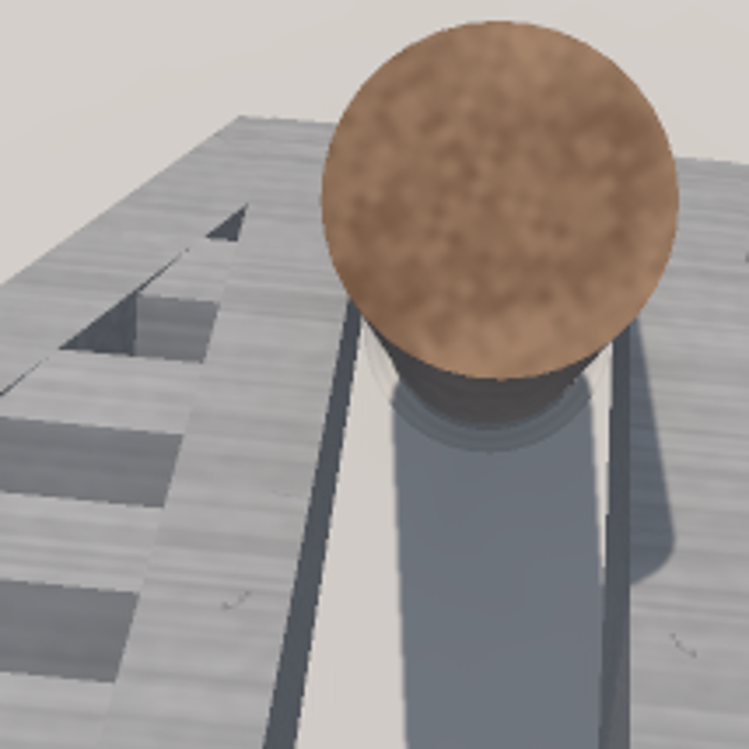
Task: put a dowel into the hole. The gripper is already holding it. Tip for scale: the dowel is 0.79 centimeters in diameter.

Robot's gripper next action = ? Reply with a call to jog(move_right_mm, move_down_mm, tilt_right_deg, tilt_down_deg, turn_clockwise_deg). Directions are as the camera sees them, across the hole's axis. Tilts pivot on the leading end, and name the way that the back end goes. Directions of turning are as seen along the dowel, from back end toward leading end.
jog(0.0, 0.0, 0, 0, 0)
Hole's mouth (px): (488, 325)
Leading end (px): (488, 320)
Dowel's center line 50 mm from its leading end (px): (498, 207)
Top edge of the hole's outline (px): (487, 222)
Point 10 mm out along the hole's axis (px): (489, 311)
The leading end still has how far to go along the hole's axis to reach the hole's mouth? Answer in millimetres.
Can't tell exactly when looking along the axis: probably 1 to 15 mm. A side view would settle it.
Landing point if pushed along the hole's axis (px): (487, 325)
